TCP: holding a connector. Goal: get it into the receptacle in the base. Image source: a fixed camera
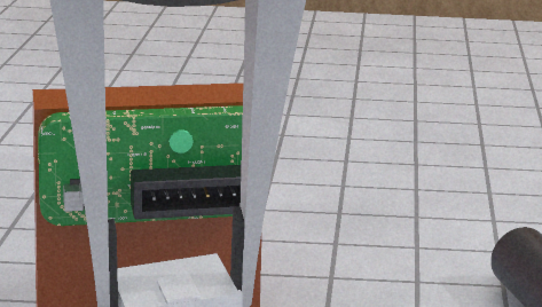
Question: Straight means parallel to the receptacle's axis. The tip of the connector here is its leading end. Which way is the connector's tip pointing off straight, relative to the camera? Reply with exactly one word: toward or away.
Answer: toward
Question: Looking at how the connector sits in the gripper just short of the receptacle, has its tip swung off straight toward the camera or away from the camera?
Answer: Its tip has swung 5° toward the camera.
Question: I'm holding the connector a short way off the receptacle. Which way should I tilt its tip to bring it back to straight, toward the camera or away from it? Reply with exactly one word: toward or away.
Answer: away
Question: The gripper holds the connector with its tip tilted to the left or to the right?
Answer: The tip is tilted to the left.
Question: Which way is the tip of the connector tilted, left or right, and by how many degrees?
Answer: Left, 5 degrees
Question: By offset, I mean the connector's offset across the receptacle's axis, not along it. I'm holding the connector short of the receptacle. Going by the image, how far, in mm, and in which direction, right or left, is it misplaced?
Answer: 15.6 mm, left
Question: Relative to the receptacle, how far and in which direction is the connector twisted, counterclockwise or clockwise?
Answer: It's twisted 3° counterclockwise.
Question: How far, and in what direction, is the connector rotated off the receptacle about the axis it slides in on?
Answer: 3 degrees counterclockwise
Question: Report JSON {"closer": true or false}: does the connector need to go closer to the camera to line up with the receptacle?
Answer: {"closer": true}
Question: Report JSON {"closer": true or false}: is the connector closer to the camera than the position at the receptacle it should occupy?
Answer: {"closer": false}
